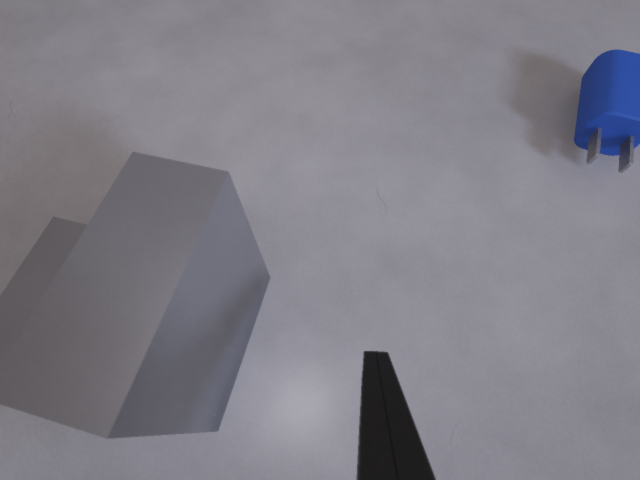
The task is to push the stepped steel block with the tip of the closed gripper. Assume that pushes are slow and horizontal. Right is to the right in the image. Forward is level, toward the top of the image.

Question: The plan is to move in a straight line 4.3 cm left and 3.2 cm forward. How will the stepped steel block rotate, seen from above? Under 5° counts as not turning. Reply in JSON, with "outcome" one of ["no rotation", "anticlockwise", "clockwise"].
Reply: {"outcome": "anticlockwise"}

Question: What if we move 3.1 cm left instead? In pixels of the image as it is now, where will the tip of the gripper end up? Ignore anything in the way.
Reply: [253, 362]

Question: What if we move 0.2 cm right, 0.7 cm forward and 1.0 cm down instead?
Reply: [374, 340]

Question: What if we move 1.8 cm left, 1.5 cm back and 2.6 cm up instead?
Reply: [295, 427]
